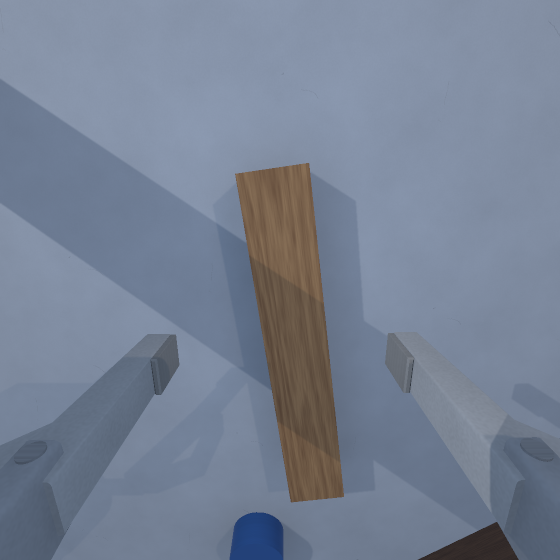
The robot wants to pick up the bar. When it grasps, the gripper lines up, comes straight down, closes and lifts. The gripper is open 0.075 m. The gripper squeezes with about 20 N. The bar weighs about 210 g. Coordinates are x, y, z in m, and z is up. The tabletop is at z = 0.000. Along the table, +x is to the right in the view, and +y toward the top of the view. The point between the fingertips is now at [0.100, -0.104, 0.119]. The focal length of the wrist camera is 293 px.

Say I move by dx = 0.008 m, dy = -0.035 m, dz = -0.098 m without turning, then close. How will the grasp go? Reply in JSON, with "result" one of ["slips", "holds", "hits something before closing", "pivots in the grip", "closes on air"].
{"result": "holds"}

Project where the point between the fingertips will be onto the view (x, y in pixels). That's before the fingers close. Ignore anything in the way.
[292, 325]

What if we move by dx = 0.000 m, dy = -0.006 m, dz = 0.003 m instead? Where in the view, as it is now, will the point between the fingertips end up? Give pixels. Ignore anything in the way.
[281, 368]

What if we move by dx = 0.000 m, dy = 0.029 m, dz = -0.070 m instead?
[281, 241]
